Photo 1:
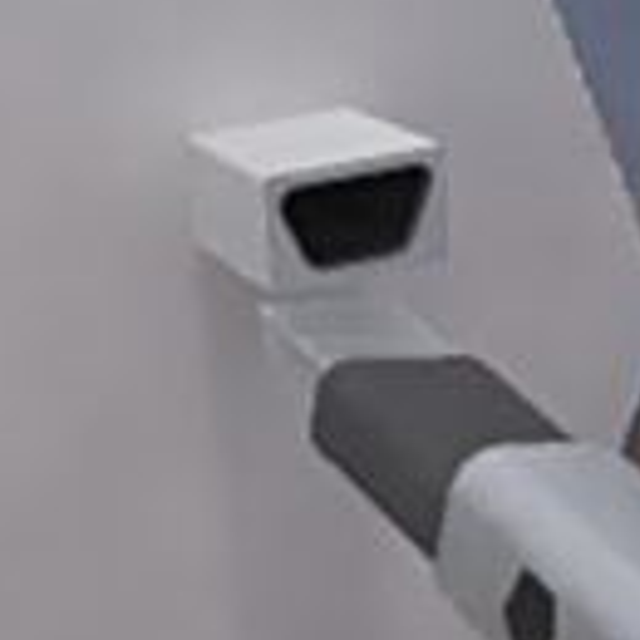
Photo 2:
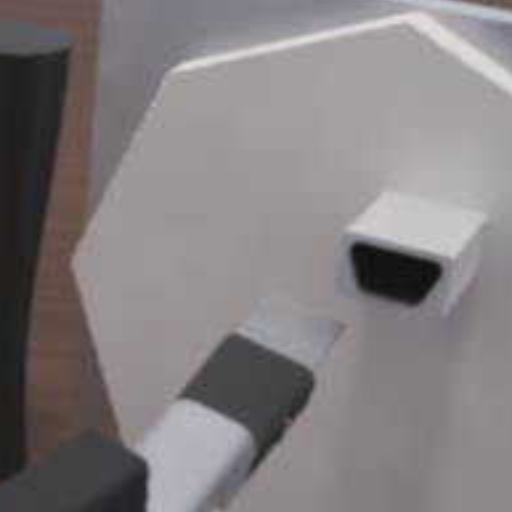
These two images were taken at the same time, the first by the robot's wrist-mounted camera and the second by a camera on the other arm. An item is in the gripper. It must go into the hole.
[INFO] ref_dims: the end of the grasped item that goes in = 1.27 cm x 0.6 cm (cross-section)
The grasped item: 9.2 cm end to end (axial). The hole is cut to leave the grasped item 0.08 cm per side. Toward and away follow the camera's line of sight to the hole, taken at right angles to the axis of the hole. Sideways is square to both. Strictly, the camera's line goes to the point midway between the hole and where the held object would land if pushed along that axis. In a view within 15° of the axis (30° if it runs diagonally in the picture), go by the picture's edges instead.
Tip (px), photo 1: x=321, y=333
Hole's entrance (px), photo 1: x=357, y=219
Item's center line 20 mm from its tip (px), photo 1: x=424, y=428
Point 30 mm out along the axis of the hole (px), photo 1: x=516, y=301
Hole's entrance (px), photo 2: x=392, y=276
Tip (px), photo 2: x=304, y=322
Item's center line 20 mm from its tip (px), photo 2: x=253, y=387
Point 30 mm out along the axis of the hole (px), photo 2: x=327, y=350
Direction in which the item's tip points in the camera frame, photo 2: [0.46, -0.53, 0.71]
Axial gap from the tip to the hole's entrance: 12.5 mm
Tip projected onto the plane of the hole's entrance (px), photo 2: x=331, y=293
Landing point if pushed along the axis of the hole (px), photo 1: x=268, y=297

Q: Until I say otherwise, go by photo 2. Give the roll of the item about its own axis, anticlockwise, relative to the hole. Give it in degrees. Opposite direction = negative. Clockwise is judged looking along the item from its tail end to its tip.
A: -11

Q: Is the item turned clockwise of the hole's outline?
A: Yes.

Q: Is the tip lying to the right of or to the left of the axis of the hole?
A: Left

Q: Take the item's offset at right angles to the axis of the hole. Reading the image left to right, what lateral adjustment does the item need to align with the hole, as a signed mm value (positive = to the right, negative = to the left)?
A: +9.4 mm

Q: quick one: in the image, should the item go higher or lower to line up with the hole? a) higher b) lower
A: a

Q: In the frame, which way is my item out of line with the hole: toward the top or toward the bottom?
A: bottom

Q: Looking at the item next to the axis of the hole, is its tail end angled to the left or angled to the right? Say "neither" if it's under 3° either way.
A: neither

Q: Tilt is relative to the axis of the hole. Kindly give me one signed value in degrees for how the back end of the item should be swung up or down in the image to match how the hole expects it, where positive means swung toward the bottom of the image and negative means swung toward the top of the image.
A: -6°

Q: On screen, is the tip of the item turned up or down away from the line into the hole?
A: up
